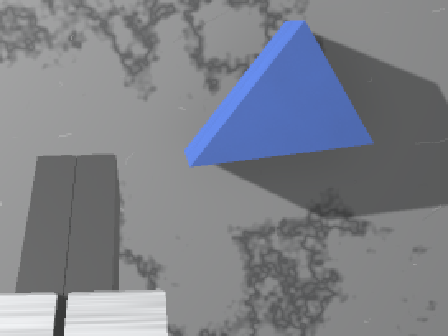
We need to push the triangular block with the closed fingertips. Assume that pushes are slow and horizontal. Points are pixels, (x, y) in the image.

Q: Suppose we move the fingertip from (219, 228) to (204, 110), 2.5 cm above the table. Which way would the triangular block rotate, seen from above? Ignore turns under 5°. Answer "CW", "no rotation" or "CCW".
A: CW
